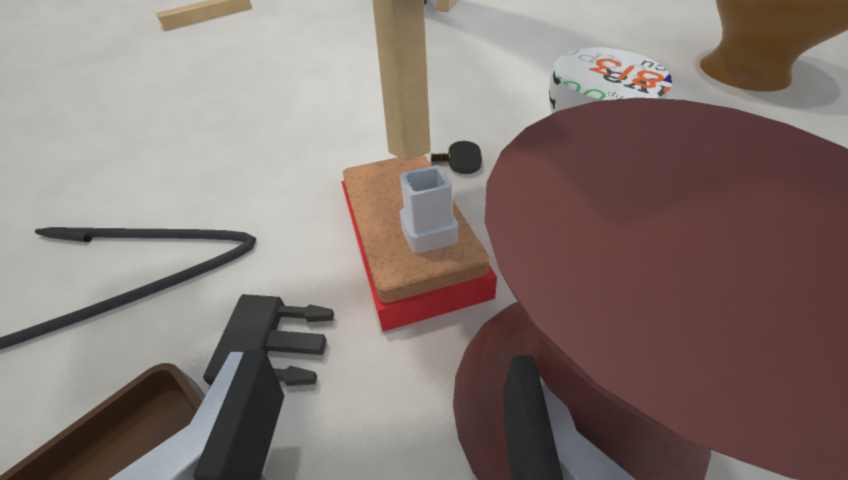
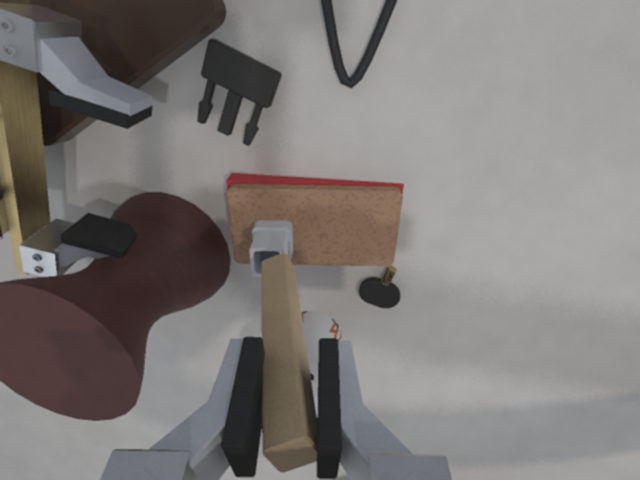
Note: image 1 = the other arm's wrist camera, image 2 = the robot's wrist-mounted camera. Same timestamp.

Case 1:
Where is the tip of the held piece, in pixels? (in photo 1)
x=409, y=152
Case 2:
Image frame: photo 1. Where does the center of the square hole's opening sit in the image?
x=425, y=179
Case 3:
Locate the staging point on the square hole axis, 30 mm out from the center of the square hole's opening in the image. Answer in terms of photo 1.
x=419, y=100
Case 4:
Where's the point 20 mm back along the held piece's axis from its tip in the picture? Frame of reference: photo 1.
x=405, y=96
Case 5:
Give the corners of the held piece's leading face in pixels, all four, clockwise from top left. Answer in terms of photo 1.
x=388, y=152, x=412, y=145, x=430, y=152, x=405, y=160
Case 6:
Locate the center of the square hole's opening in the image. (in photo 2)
x=267, y=262
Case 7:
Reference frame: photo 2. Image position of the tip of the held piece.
x=278, y=266
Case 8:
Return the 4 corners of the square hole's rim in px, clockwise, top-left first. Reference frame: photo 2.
x=253, y=251, x=280, y=251, x=281, y=274, x=255, y=273
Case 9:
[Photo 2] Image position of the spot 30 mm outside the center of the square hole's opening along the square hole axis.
x=256, y=302
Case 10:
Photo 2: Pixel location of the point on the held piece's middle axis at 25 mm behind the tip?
x=281, y=303
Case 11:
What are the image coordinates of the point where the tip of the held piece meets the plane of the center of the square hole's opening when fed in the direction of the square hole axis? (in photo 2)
x=280, y=256
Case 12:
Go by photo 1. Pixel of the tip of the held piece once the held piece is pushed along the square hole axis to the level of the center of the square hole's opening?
x=411, y=173
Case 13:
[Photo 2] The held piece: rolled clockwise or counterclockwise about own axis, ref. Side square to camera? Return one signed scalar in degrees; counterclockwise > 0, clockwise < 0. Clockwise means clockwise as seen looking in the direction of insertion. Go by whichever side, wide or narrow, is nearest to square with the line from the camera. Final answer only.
19
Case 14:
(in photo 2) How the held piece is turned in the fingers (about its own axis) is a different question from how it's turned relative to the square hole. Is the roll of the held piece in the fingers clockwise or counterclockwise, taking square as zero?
counterclockwise
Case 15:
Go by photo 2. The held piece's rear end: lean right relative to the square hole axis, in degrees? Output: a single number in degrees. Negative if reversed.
9
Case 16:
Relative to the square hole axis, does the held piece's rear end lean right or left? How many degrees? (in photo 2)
9 degrees right
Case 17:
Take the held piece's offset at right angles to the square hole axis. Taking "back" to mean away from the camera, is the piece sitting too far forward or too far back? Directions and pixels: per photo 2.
too far forward
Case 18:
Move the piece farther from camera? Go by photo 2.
Yes
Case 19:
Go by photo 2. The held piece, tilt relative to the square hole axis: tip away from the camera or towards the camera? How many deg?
1 degree towards
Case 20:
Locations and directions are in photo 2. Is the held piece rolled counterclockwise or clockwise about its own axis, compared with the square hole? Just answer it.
counterclockwise
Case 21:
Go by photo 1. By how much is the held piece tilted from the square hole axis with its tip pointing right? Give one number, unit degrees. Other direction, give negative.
-1
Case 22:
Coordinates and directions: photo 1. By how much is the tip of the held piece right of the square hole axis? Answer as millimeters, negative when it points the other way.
-5.1
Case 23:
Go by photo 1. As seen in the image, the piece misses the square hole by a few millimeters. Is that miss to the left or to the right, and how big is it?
To the left, 5.1 mm
